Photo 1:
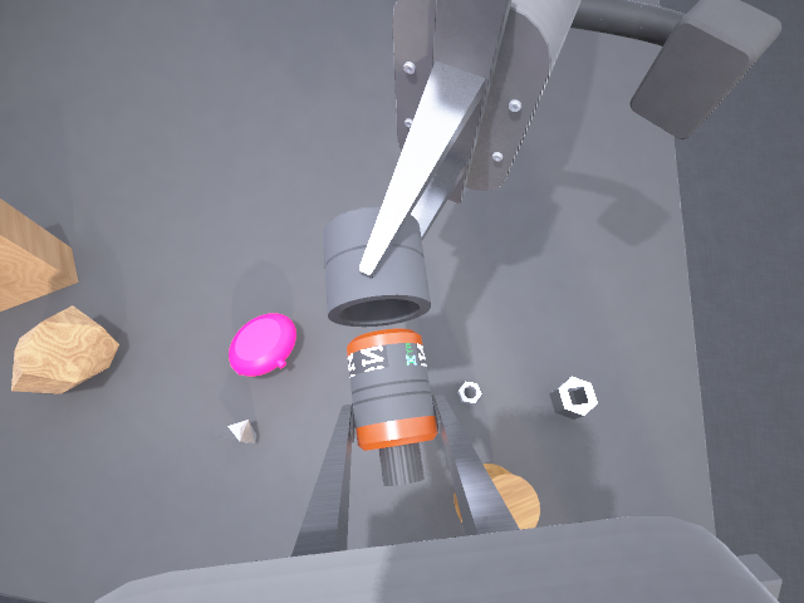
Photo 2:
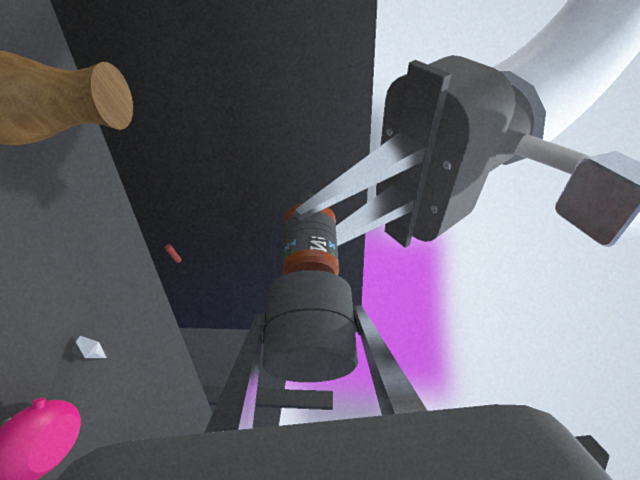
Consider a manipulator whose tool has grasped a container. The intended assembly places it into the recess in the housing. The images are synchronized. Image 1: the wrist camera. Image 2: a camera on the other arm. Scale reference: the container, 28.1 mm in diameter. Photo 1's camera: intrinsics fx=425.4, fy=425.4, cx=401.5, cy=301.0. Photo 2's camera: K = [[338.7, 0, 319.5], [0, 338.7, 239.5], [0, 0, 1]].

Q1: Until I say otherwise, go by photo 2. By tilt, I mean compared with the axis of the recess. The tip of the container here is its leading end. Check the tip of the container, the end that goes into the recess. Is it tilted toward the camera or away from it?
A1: Away from it

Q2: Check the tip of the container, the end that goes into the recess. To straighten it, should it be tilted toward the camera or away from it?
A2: Toward the camera
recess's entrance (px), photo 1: (379, 312)
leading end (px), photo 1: (383, 337)
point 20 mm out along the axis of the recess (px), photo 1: (385, 364)
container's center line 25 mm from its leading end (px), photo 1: (393, 405)
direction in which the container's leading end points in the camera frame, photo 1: [-0.15, -0.94, 0.31]
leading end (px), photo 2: (310, 275)
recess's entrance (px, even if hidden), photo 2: (309, 293)
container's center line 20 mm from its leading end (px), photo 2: (310, 243)
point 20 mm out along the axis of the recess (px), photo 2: (309, 260)
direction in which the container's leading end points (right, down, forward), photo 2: [0.03, 0.79, -0.61]
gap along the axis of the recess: 10.2 mm
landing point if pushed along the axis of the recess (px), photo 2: (311, 293)
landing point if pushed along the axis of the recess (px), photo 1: (380, 312)

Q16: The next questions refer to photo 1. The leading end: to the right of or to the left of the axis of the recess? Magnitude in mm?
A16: 0.3 mm right
